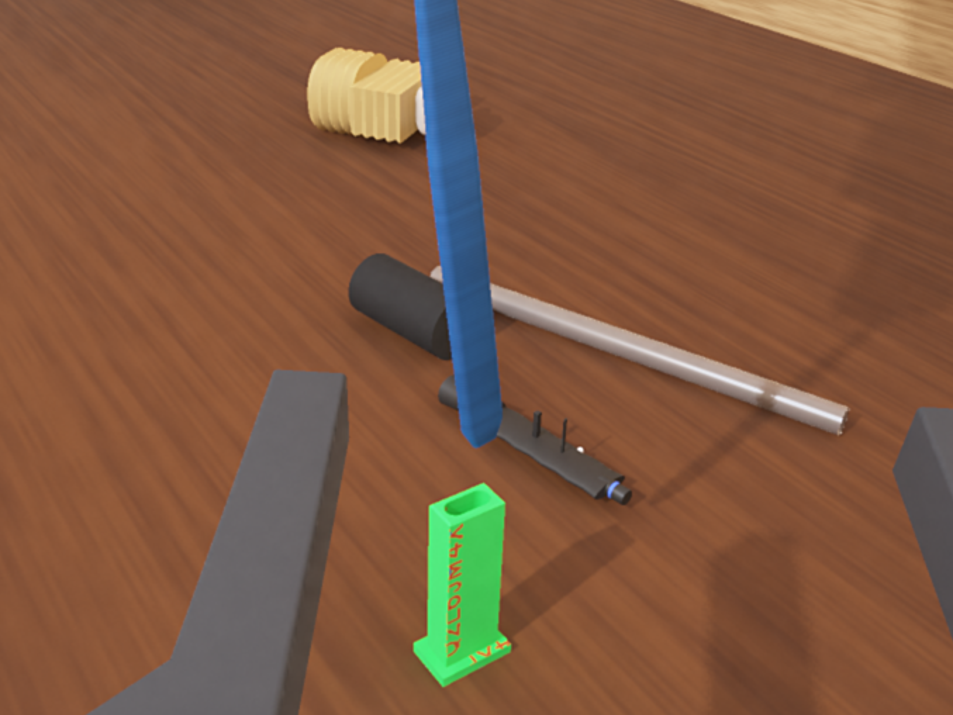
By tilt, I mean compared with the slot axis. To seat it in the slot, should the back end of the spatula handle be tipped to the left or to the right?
right
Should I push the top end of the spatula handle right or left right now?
Right
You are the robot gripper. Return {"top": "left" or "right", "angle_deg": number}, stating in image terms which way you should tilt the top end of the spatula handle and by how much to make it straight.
{"top": "right", "angle_deg": 6.7}
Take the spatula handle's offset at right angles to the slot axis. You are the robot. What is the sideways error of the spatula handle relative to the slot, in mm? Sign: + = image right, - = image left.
+3 mm
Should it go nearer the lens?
Yes
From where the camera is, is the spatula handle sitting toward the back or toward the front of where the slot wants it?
back
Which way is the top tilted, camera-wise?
Toward the camera.
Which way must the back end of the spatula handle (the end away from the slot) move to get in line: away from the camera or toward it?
Away from the camera
